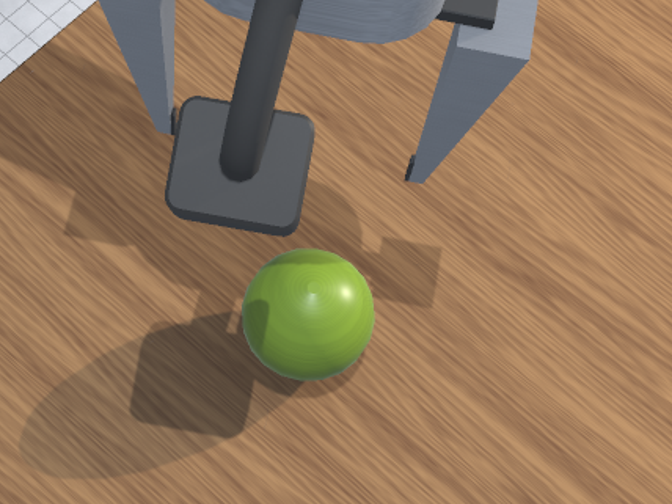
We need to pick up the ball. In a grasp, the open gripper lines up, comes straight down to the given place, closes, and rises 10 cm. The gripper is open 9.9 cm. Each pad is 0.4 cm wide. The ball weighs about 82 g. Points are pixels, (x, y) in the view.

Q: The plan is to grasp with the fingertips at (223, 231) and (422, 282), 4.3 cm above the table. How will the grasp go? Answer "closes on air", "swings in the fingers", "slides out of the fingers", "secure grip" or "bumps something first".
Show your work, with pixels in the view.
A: Way in: clear.
The fingers overlap it by 0.9 cm from their tips.
They meet a corner or a slope.
That's too steep for friction to hold.
Answer: slides out of the fingers
